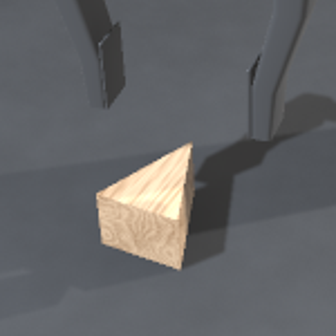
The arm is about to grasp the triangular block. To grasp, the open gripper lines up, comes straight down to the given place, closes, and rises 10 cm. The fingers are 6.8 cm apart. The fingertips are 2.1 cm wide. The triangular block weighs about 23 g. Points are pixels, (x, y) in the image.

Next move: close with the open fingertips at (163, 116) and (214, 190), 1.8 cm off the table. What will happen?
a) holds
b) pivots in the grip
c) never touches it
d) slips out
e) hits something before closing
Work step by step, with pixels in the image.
Way in: clear.
The fingers overlap it by 1.3 cm from their tips.
They meet a corner or a slope.
That's too steep for friction to hold.
Answer: d
